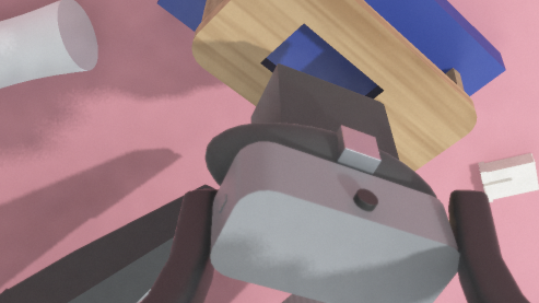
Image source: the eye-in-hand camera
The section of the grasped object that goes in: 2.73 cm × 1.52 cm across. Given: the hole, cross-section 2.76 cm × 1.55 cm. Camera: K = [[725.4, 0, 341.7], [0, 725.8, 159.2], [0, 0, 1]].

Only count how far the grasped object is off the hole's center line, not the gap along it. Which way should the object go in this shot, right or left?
It should go right.

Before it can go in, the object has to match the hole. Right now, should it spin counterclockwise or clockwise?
clockwise

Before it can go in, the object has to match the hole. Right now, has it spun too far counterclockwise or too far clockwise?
counterclockwise

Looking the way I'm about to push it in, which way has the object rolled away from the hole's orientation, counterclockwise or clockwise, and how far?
Counterclockwise, 18°.

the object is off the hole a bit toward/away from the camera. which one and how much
away, 1.3 mm

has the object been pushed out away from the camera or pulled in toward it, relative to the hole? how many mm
pushed out away from the camera, 1.3 mm

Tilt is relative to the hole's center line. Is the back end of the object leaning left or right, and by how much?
Right, 5°

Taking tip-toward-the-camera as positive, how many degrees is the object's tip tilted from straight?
-4 degrees

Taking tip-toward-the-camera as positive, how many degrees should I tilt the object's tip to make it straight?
4 degrees

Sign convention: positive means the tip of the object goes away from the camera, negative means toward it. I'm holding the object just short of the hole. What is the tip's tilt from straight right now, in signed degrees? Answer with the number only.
4

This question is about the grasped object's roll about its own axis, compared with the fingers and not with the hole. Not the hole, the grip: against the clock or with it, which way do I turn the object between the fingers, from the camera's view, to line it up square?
against

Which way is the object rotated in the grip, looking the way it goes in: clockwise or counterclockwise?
clockwise

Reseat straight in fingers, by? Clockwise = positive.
-26°
